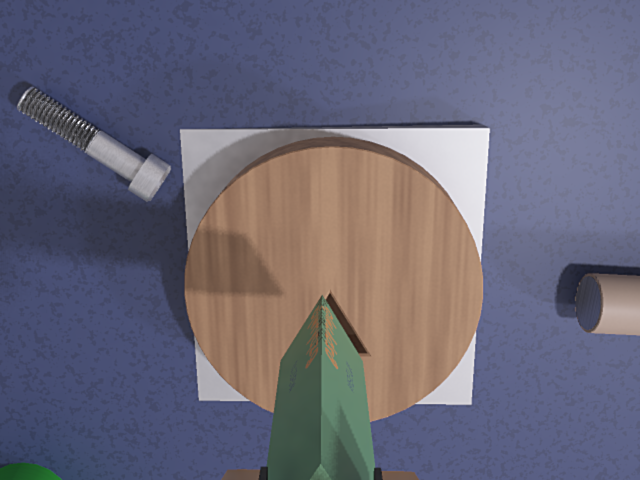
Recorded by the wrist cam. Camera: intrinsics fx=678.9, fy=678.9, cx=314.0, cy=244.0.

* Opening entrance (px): x=329, y=334
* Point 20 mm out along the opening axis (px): x=327, y=367
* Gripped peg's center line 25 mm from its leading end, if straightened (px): x=317, y=393
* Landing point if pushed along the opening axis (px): x=326, y=286
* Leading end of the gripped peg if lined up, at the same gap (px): x=326, y=394

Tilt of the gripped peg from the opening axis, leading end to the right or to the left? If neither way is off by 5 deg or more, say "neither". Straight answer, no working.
neither

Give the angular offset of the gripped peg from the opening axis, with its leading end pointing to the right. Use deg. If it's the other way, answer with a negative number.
-1.9

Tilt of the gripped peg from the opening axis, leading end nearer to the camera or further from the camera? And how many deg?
0.0 deg

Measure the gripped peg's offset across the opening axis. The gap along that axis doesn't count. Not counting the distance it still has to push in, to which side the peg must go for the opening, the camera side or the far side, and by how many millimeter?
To the far side, 14.5 mm.

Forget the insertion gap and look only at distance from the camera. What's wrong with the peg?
Too close to the camera.
